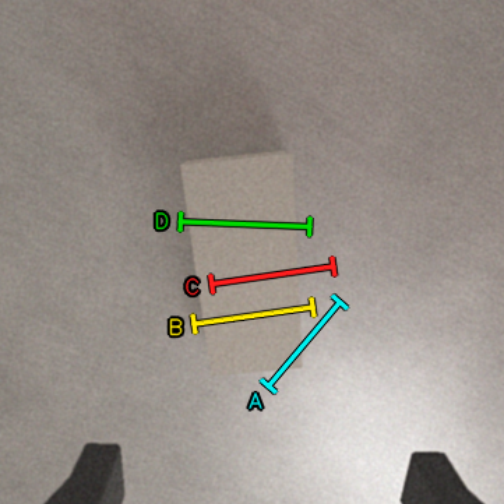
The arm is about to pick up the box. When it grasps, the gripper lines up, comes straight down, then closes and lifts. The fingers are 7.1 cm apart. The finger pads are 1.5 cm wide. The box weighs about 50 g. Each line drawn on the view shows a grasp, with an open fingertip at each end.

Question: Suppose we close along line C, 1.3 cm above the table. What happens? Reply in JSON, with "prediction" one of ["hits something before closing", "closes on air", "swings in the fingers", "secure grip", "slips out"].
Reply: {"prediction": "hits something before closing"}
